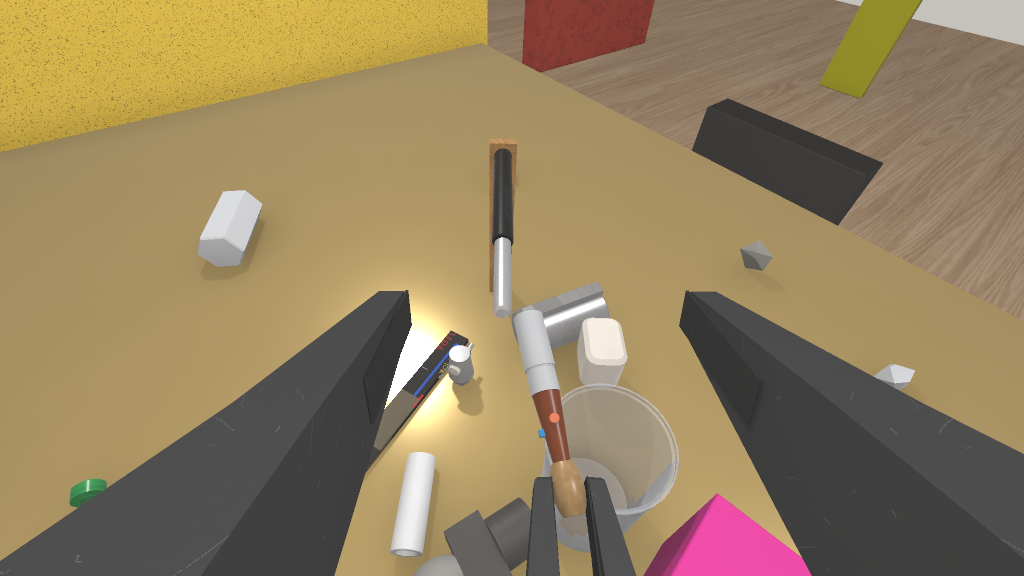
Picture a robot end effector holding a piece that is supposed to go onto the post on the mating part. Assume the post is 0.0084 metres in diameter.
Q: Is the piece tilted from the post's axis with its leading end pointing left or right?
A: Left
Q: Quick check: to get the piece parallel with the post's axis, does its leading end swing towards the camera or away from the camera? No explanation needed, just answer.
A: Away
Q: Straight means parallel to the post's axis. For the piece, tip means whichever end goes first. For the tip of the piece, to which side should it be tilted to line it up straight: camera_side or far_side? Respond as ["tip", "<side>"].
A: ["tip", "far_side"]
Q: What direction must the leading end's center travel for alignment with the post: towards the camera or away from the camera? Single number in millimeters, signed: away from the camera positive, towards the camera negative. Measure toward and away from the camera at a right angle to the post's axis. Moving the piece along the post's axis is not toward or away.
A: 0.1
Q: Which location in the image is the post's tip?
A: (502, 313)
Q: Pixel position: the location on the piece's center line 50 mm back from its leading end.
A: (555, 435)
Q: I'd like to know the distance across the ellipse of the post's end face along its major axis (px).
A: 14 px
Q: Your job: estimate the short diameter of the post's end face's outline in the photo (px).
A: 9 px
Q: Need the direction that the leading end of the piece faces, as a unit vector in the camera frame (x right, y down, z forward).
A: [-0.18, -0.85, 0.50]
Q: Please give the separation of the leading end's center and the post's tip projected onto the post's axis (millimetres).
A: 1.9 mm
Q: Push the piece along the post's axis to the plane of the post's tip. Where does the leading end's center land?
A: (527, 313)
